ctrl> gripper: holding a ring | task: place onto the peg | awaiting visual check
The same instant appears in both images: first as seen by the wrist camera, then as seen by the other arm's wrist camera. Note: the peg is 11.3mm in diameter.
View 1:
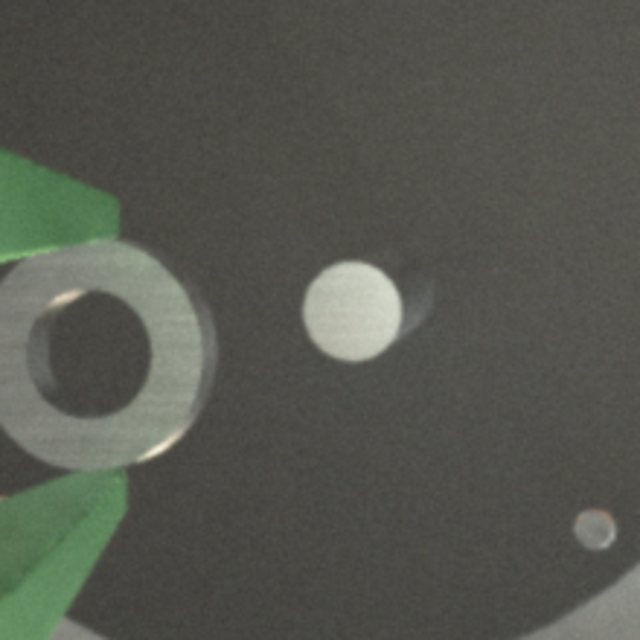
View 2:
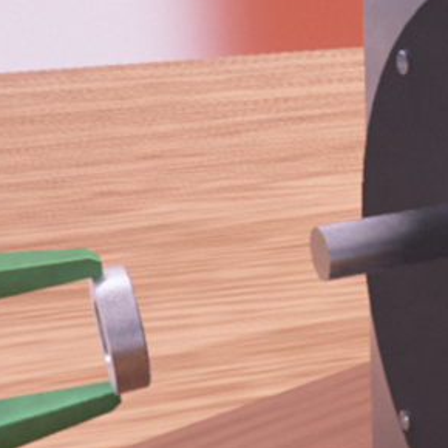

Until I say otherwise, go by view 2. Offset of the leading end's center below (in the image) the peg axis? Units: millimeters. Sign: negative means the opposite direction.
6.5

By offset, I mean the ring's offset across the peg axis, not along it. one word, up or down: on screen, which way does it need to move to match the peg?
up

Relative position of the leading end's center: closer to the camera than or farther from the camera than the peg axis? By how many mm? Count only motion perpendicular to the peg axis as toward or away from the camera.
15.5 mm closer

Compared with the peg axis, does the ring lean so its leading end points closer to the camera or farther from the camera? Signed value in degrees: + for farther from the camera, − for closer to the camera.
-1
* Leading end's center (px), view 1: (108, 350)
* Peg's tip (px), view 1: (352, 311)
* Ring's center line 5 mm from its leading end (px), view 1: (91, 353)
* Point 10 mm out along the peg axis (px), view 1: (337, 318)
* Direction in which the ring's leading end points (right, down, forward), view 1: [0.14, 0.02, 0.99]
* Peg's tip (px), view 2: (319, 254)
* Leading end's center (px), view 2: (135, 325)
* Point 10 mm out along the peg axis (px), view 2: (272, 263)
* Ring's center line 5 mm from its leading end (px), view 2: (106, 332)
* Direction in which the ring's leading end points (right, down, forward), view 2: [0.92, -0.21, 0.34]
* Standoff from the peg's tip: 39.8 mm
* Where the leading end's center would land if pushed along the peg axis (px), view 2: (351, 282)
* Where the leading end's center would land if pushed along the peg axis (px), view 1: (210, 315)
